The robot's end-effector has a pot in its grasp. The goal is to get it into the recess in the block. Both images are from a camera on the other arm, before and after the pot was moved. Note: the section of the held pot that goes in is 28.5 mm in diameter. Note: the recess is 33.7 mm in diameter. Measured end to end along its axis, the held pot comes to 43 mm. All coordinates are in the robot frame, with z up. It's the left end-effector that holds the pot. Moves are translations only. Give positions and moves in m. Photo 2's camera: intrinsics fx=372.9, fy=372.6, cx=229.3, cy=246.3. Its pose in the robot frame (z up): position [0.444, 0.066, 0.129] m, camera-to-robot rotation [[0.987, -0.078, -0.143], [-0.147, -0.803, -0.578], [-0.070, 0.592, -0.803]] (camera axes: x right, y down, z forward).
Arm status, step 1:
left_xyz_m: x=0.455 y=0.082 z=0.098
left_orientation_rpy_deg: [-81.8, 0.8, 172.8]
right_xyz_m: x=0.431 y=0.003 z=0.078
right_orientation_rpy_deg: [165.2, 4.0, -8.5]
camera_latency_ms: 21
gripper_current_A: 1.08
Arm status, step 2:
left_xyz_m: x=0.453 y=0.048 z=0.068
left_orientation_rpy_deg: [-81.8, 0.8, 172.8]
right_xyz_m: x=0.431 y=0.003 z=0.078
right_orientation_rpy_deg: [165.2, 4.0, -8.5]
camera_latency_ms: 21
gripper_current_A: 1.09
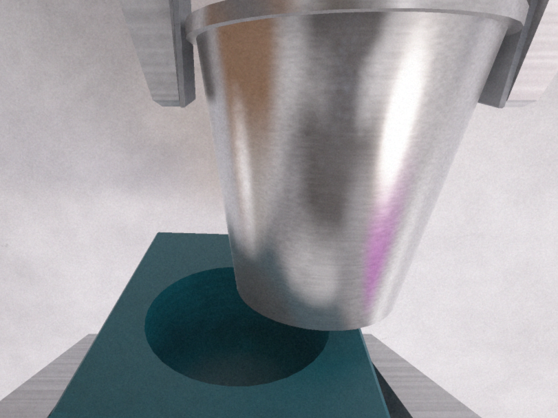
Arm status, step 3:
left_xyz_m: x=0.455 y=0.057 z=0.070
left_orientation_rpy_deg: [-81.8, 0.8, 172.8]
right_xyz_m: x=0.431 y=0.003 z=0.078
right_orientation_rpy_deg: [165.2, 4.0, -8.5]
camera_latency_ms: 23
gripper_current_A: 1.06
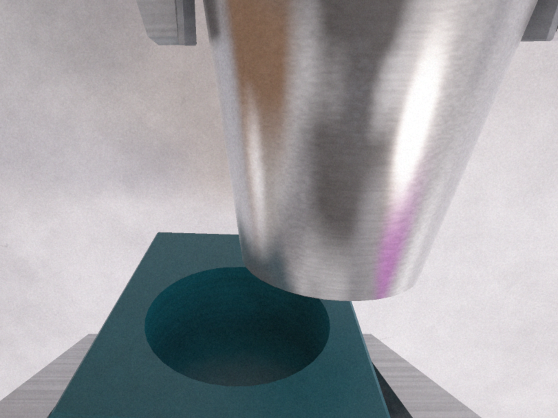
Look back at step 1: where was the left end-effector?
x=0.455 y=0.082 z=0.098
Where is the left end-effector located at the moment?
x=0.455 y=0.057 z=0.070
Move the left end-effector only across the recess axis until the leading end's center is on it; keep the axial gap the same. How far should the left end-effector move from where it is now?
x=-0.015 y=0.002 z=0.001
